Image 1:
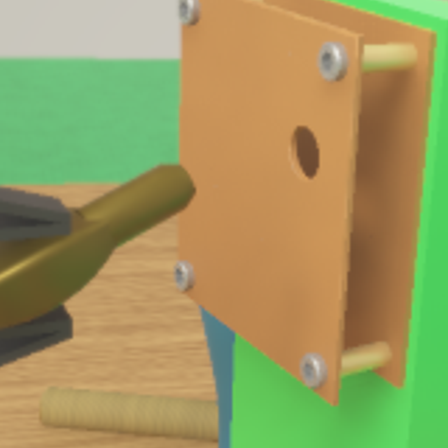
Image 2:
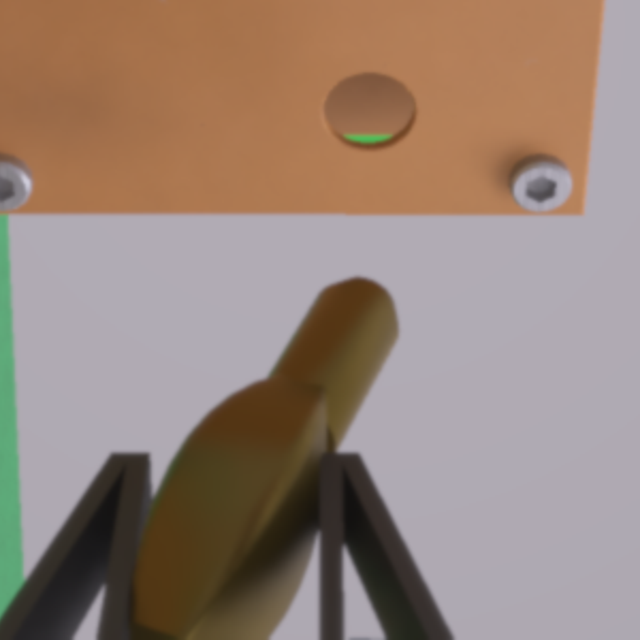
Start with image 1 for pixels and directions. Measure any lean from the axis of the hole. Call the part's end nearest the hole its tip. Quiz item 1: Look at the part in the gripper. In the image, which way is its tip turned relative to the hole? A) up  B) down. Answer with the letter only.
A
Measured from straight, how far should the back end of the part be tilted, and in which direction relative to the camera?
7.1°, toward the camera
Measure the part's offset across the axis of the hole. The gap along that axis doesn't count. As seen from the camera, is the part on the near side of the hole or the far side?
near
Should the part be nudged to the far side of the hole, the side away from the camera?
Yes
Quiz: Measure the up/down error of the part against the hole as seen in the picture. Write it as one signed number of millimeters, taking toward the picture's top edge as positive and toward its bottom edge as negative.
-2.0 mm
